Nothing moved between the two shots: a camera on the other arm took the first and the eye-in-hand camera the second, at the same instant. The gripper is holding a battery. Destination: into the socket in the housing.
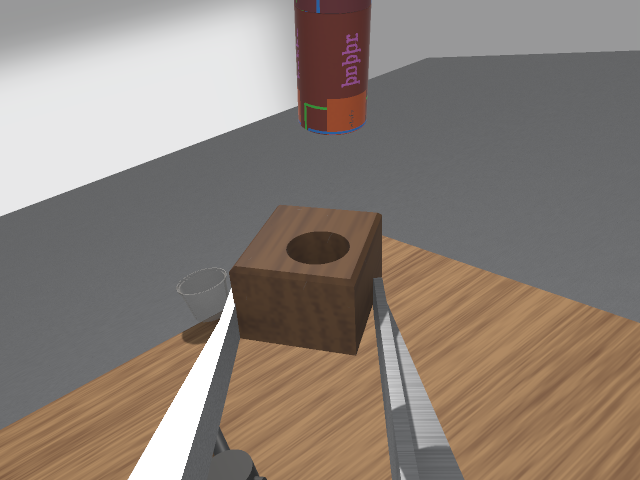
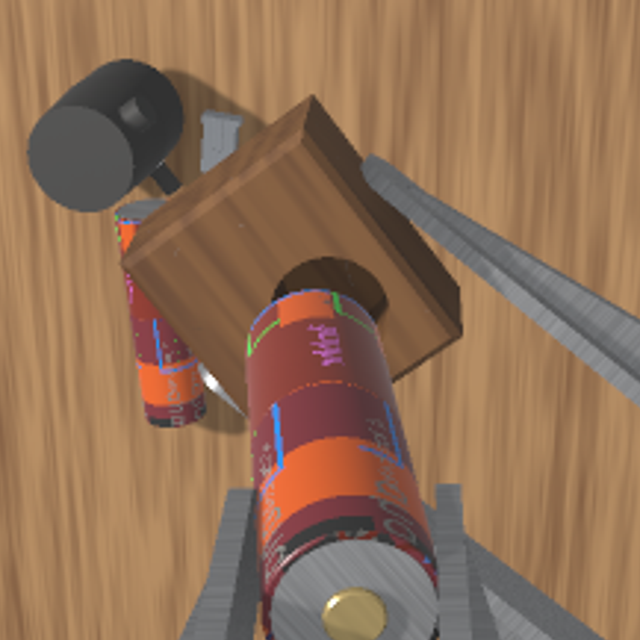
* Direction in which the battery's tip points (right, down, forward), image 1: [0.01, 0.80, 0.61]
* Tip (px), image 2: (313, 352)

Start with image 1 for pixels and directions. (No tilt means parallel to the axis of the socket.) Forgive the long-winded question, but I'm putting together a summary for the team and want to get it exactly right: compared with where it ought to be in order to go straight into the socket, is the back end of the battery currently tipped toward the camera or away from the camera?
Toward
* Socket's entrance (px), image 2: (329, 314)
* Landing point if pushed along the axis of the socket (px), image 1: (337, 237)
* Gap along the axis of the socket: 36.5 mm
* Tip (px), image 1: (332, 120)
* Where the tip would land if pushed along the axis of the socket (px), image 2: (327, 267)
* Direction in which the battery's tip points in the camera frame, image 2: [-0.09, -0.41, 0.91]
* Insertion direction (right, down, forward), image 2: [0.03, -0.37, 0.93]

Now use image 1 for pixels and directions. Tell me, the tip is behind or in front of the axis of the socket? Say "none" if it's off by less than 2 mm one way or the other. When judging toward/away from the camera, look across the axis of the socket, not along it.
Behind
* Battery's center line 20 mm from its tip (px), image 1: (332, 46)
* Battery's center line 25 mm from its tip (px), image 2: (326, 434)
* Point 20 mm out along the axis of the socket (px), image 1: (313, 185)

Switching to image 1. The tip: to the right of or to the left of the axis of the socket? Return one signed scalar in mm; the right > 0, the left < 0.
6.0

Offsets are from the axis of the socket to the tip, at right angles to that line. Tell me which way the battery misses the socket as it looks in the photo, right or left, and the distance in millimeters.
Right, 6.0 millimeters
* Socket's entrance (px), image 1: (318, 247)
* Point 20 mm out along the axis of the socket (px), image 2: (322, 361)

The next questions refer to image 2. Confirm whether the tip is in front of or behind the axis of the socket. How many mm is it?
7.6 mm in front

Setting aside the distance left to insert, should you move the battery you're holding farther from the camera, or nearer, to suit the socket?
Farther
